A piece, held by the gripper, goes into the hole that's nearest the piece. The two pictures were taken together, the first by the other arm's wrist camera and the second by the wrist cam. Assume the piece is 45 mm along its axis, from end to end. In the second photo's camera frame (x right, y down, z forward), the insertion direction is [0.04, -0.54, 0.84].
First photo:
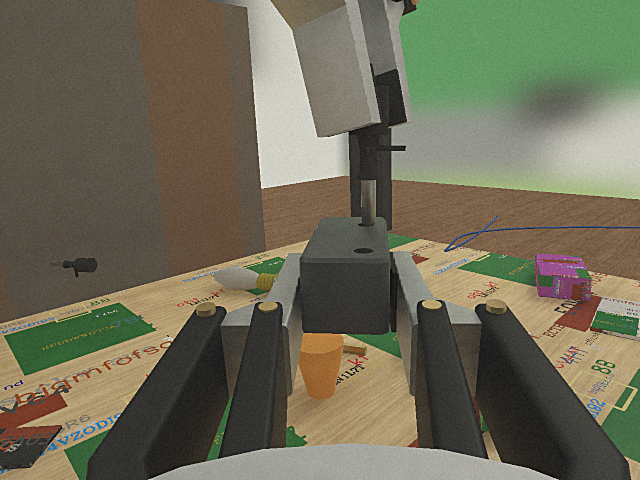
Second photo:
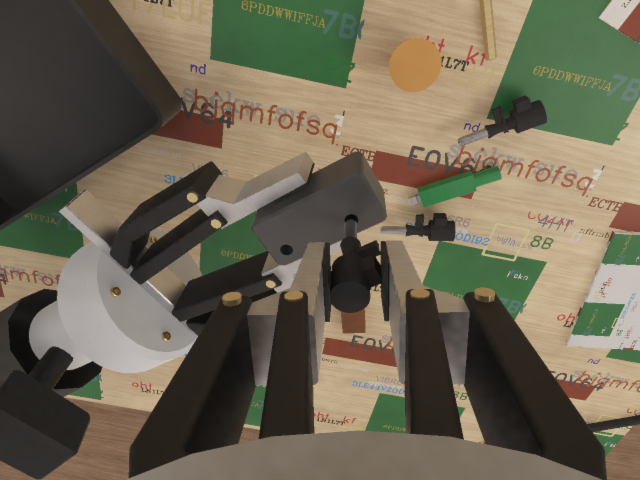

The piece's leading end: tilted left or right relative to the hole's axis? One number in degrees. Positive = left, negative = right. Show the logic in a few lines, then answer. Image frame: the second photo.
Leading end at [350, 223]
30 mm back along its center line: [350, 268]
If it were straight, that would be at [350, 268]
The difference has a component of 0.0 px left
At about 2.89 px/mm, that's 0.0 / 2.89 = 0.0 mm
Its back end leans asin(0.0 / 30) = 0° that way
Answer: 0

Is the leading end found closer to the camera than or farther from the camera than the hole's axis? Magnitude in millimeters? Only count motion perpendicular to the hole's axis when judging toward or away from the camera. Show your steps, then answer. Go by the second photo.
The second photo: leading end at [350, 223], hole at [351, 220]
The first photo: leading end at [368, 224], hole at [365, 224]
Let g be the gap along the axis, d the offset away from the second photo's camera, and s the offset to the right in the second photo
s ≈ -0.2 mm
In the second photo it looks 1.2 mm out along the axis: 0.52 g + 0.86 d = 1.2
In the first photo it looks -0.1 mm out along the axis: 0.97 g - 0.12 d + 0.2 s = -0.1
Solving: g = 0.1 mm, d = 1.3 mm
Answer: farther, 1.3 mm
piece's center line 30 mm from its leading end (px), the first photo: [368, 136]
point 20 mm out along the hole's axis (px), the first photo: [365, 166]
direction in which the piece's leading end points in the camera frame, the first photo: [0.02, 0.97, 0.24]
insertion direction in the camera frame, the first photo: [0.02, 0.97, 0.24]
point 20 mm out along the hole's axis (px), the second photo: [351, 248]
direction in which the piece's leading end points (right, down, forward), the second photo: [0.04, -0.54, 0.84]
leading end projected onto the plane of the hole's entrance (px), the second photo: [350, 222]
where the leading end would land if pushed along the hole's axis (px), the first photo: [368, 225]

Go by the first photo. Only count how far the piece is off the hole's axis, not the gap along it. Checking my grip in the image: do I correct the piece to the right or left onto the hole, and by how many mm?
Left, 1.0 mm

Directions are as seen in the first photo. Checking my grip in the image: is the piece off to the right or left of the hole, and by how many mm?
Right, 1.0 mm

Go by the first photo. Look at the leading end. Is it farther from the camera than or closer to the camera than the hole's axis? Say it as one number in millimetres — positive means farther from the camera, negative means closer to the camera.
-0.9
